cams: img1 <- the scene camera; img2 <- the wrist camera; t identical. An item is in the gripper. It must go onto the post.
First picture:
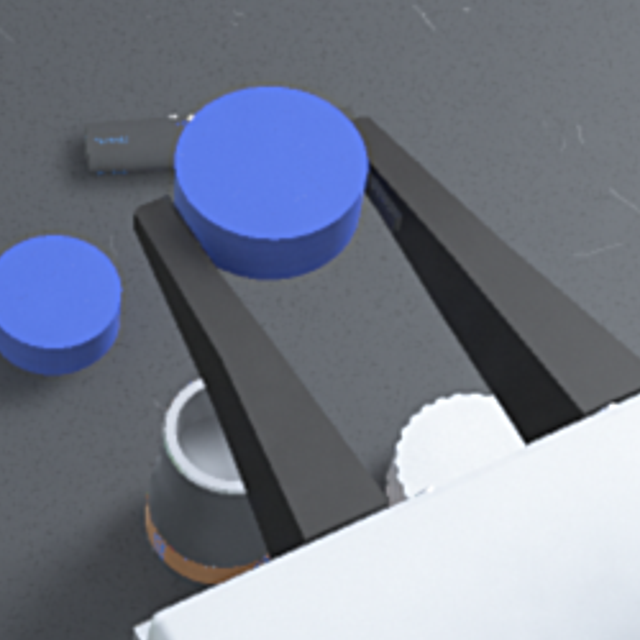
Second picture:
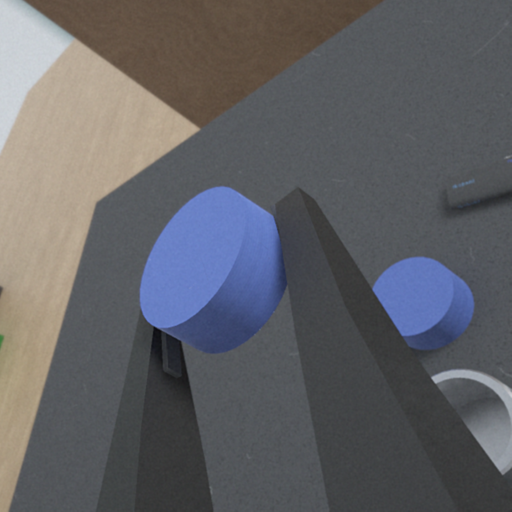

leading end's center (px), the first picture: (266, 204)
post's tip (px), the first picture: (232, 430)
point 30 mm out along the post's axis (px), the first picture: (244, 361)
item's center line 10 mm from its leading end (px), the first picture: (269, 172)
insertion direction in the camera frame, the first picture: [0.04, 0.51, 0.86]
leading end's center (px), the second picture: (233, 282)
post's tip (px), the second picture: (458, 423)
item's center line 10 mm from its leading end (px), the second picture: (200, 261)
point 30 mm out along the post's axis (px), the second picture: (389, 380)
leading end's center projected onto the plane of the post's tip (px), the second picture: (456, 420)
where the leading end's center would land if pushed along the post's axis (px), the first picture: (229, 427)
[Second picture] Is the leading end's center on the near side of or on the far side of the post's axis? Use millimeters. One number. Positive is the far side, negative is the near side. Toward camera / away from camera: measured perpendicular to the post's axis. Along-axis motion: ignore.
+1
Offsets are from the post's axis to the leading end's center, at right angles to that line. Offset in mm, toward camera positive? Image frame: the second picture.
-1 mm
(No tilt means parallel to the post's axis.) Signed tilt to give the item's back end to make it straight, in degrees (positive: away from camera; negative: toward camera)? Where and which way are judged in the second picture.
-2°
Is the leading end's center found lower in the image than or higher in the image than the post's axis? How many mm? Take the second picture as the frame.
0 mm
